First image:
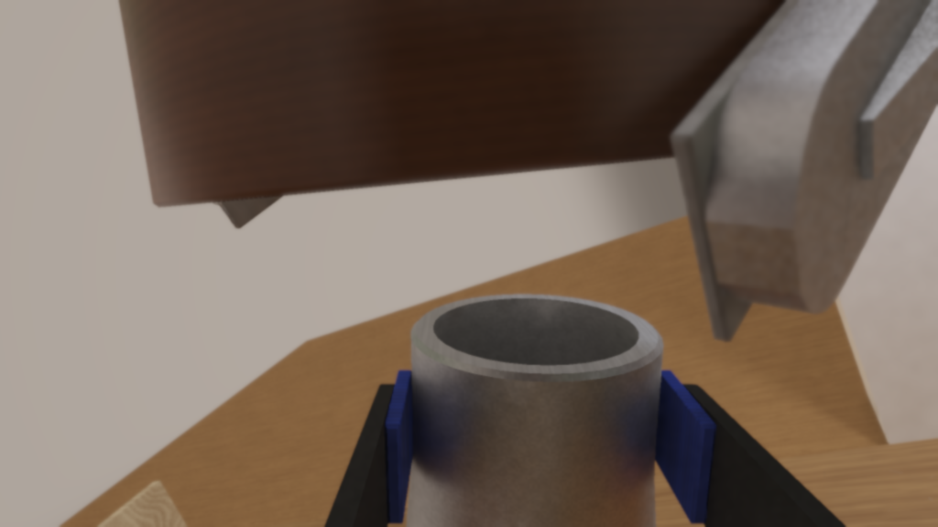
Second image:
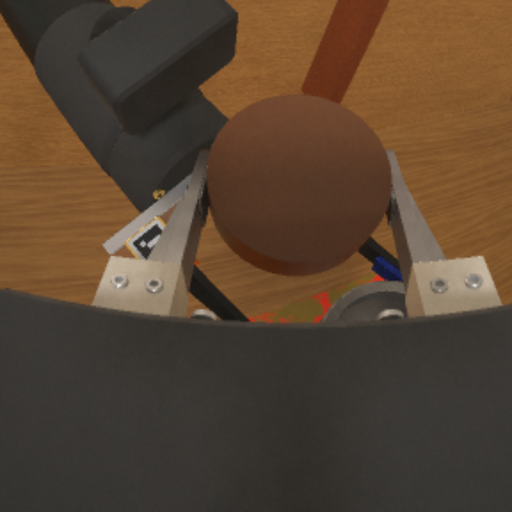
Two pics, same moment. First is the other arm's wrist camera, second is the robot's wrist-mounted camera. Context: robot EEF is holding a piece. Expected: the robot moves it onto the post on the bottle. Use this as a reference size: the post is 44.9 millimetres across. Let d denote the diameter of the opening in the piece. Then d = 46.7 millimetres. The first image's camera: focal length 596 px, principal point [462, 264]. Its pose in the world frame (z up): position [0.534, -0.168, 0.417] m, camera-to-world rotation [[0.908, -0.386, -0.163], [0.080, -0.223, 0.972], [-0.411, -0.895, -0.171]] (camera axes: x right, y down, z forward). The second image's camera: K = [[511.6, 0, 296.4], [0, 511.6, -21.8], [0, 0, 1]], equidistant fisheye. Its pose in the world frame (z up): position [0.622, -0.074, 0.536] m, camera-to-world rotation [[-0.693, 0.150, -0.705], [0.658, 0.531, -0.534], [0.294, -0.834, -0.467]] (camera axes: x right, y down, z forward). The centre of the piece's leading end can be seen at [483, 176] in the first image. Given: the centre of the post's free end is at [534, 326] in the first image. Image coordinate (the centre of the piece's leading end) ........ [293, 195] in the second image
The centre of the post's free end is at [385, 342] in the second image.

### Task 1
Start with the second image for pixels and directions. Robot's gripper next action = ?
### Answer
Swing the piece's tail end 7 deg left, pivoting on its leading end. Move the piece 29.2 mm right and 44.1 mm down in the image. Then push it straight on.
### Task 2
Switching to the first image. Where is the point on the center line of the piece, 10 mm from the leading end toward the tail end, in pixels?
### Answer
[472, 55]
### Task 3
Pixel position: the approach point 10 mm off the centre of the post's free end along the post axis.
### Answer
[535, 272]
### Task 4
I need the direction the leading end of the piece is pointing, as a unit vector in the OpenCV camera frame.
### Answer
[0.10, 0.99, 0.14]
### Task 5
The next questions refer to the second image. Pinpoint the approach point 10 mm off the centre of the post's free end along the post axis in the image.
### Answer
[390, 340]
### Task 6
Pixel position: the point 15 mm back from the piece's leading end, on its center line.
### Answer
[299, 177]
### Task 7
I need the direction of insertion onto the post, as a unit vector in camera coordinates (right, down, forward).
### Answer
[0.02, 0.70, 0.72]
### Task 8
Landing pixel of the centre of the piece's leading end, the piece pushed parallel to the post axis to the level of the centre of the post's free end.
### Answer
[295, 224]
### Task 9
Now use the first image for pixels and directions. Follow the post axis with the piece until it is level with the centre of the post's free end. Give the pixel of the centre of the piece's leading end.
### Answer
[481, 498]
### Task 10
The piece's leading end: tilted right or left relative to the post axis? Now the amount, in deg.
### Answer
Right, 6 deg
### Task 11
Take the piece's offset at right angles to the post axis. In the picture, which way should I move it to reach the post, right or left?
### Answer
right
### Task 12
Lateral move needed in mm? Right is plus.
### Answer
6.2 mm
